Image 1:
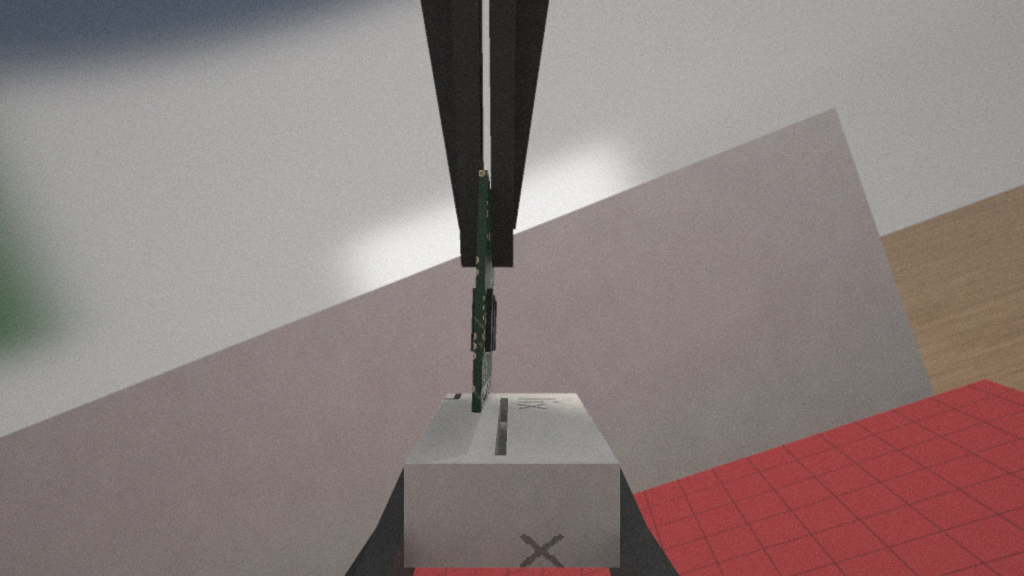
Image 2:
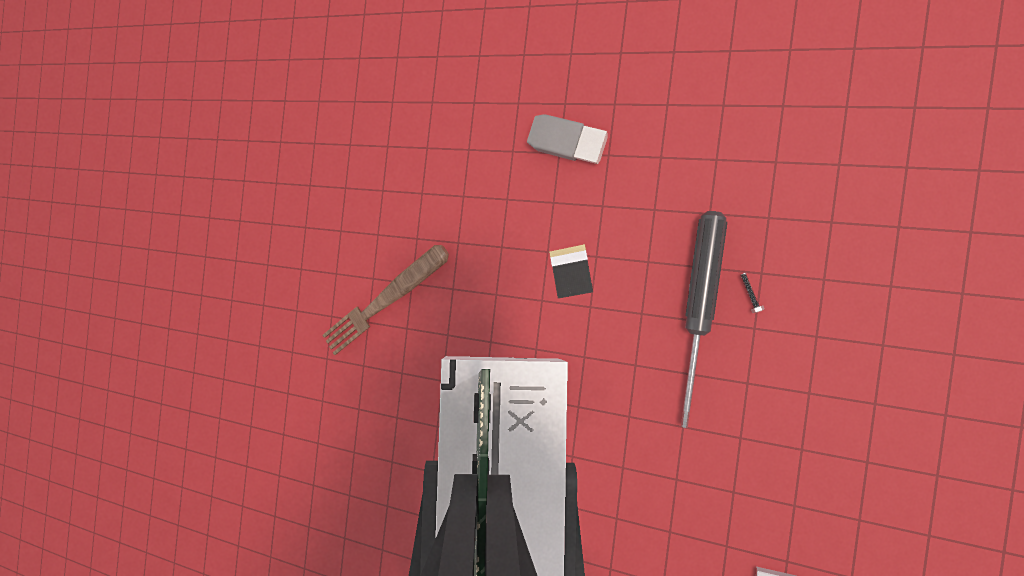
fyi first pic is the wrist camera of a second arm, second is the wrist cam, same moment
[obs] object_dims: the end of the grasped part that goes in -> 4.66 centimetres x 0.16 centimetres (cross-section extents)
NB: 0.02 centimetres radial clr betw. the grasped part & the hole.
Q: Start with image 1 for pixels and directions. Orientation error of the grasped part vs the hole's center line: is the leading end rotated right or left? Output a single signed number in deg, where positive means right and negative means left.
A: -1.6

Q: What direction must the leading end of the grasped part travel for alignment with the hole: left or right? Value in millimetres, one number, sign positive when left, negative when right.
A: -4.0

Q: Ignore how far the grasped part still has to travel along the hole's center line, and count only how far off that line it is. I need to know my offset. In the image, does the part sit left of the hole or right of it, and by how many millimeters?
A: Left of it, 4.0 mm

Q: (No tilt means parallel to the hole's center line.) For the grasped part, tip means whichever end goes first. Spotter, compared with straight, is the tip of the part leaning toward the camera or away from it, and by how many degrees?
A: Toward the camera, 5.7°

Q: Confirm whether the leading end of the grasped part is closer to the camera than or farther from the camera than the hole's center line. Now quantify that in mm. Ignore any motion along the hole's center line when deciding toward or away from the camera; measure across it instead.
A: 2.8 mm farther

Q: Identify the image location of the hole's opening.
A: (502, 420)

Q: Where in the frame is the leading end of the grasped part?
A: (483, 399)

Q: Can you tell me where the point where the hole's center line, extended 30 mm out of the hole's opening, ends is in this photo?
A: (502, 272)

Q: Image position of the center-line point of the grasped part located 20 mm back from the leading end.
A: (486, 303)

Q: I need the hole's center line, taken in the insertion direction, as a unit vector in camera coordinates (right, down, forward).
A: [0.00, 1.00, 0.00]

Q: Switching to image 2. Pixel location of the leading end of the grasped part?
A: (478, 467)

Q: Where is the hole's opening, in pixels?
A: (494, 474)

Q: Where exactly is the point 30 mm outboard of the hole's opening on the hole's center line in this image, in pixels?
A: (497, 513)

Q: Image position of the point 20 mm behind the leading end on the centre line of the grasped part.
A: (480, 480)

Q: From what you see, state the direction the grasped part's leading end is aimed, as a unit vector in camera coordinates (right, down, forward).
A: [-0.07, 0.17, 0.98]

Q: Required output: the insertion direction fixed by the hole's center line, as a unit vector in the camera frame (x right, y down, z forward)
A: [-0.05, 0.07, 1.00]

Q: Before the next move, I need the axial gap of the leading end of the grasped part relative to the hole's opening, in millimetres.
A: 3.8

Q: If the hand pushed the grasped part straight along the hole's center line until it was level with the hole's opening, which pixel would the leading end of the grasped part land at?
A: (479, 463)

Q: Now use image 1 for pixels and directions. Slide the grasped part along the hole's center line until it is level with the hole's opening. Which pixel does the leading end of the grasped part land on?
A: (483, 417)
